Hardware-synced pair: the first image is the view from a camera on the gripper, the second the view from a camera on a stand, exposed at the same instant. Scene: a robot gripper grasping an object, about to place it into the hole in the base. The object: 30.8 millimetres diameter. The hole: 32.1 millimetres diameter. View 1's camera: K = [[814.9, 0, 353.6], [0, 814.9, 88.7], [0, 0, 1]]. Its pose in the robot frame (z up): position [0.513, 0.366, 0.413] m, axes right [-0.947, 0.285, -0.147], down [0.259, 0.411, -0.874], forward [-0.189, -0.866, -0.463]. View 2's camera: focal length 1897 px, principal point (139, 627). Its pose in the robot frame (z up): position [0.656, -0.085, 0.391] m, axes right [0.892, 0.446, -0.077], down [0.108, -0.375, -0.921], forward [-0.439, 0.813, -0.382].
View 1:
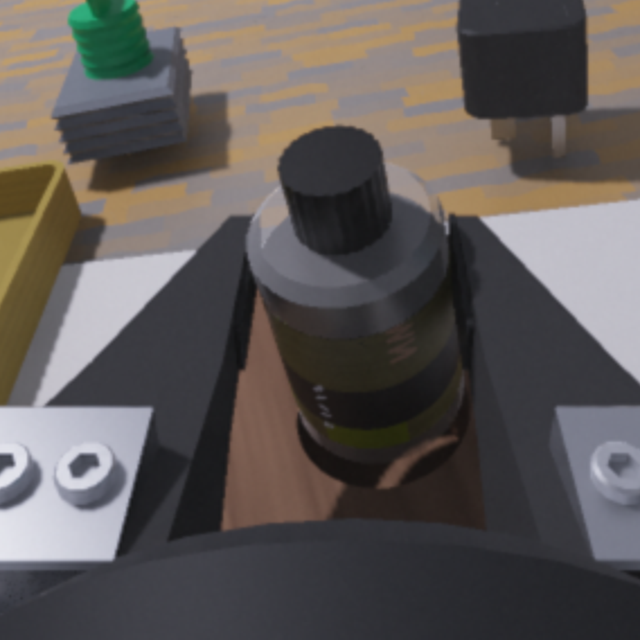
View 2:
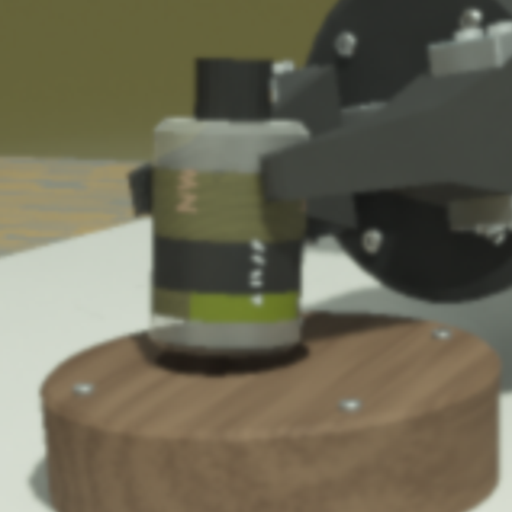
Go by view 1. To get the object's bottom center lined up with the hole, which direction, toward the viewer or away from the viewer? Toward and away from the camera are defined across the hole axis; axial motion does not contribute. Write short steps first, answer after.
View 1: bottom at (380, 388), hole at (382, 409)
View 2: bottom at (223, 346), hole at (232, 356)
Let g be the gap along the axis, d the offset away from view 1's camera, and s the offset to the right in view 1
s ≈ 0.4 mm
In view 1 it looks 3.5 mm out along the axis: 0.66 g + 0.76 d = 3.5
In view 2 it looks 2.1 mm out along the axis: 0.97 g - 0.21 d + 0.14 s = 2.1
Solving: g = 2.6 mm, d = 2.3 mm
Answer: Toward
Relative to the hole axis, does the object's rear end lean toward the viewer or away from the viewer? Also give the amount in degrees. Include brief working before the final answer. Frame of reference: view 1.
Bottom at (380, 388)
50 mm back along its center line: (337, 193)
If it were straight, that would be at (338, 163)
The difference has a component of 25.7 px toward the viewer
At about 3.64 px/mm, that's 25.7 / 3.64 = 7.1 mm
Its rear end leans asin(7.1 / 50) = 8° that way, so its bottom points away from the viewer
Answer: Toward, 8 deg
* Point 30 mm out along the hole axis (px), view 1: (359, 284)
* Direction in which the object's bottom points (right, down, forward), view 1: [0.15, 0.80, 0.58]
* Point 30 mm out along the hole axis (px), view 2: (223, 210)
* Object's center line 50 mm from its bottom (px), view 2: (233, 94)
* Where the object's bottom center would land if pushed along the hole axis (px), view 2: (224, 358)
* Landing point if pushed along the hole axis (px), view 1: (382, 398)
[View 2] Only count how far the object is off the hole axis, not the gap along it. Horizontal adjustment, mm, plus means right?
1.7 mm
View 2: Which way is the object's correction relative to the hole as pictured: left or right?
Right
